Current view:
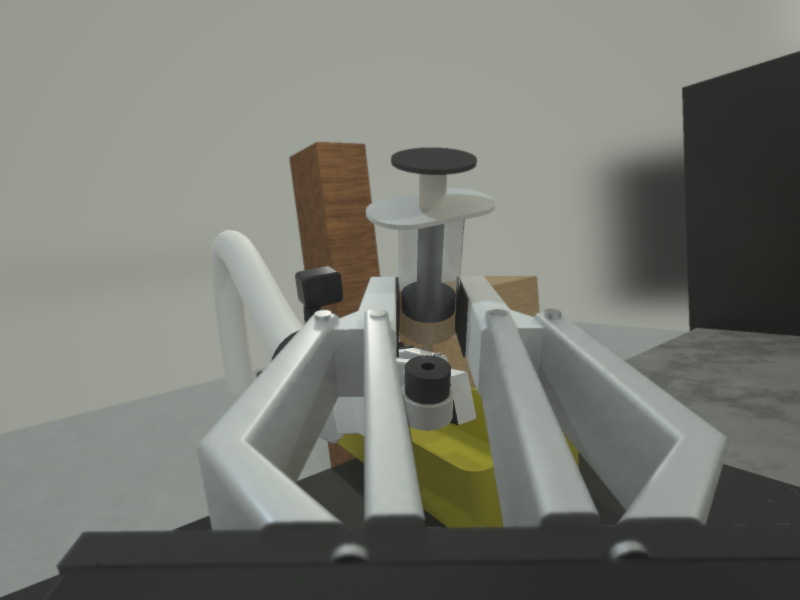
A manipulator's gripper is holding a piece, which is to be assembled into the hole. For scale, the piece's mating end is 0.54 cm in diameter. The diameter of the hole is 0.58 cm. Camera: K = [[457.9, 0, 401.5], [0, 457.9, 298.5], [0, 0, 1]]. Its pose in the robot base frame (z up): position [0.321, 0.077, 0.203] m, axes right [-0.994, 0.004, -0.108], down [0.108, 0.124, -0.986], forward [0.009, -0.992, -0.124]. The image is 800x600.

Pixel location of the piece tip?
(426, 356)
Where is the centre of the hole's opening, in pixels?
(427, 366)
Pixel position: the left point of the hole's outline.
(420, 366)
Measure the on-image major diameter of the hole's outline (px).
14 px
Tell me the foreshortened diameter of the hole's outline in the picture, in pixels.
7 px
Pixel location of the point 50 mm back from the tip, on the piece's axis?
(430, 238)
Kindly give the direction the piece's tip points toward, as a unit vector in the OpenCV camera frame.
[0.00, 0.85, 0.52]
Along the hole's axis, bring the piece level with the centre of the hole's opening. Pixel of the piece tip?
(425, 374)
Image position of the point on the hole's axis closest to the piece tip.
(428, 348)
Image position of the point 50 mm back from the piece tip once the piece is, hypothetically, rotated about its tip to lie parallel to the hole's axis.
(428, 231)
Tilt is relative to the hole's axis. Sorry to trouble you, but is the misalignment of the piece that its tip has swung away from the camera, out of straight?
Yes
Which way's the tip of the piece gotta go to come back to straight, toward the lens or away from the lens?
Toward
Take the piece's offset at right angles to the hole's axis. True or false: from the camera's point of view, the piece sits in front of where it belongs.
True
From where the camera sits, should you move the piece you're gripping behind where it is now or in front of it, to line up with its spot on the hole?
Behind
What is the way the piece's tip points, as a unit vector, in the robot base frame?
[0.10, -0.41, -0.91]
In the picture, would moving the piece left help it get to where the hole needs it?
No
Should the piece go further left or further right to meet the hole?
right
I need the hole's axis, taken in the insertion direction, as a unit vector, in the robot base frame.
[0.10, -0.28, -0.96]
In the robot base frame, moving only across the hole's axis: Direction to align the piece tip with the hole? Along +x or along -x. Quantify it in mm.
-x, 1 mm
